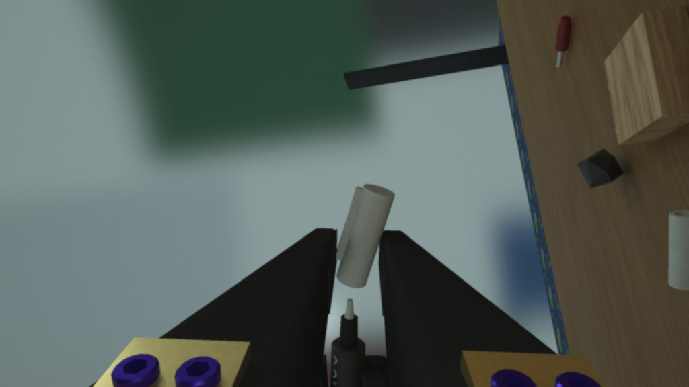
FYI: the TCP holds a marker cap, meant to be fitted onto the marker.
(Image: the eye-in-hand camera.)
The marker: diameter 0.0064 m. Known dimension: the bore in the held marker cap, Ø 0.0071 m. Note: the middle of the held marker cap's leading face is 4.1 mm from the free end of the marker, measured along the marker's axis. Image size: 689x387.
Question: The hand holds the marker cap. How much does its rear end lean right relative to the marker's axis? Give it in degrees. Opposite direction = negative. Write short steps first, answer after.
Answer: Leading end at [351, 280]
30 mm back along its center line: [375, 201]
If it were straight, that would be at [353, 196]
The difference has a component of 21.7 px right
At about 2.96 px/mm, that's 21.7 / 2.96 = 7.3 mm
Its rear end leans asin(7.3 / 30) = 14° that way, so its leading end points left
Final answer: 14

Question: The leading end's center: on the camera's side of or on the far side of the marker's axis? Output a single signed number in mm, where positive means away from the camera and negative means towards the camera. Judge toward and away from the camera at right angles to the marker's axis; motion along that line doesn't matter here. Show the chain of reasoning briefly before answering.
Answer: Leading end at [351, 280], marker at [350, 299]
Gap along the axis ≈ 4.1 mm
Pushed straight on, it lands at [350, 291]
Its miss has a component of 8.6 px away from the camera
Scale that way ≈ 1.15 px/mm
Offset = 8.6 / 1.15 = 7.5 mm
Final answer: 7.5

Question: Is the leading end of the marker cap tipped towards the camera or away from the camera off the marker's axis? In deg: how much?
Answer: 6° away

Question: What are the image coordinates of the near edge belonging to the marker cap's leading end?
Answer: [350, 287]

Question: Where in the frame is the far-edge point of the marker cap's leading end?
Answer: [351, 273]

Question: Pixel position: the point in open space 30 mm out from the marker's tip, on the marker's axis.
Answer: [352, 212]

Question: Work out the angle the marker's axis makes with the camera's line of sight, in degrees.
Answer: 67

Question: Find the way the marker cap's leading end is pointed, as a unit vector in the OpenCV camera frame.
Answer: [-0.27, 0.93, 0.26]

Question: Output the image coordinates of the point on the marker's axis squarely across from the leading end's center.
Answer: [350, 288]

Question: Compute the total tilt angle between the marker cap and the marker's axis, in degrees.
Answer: 15
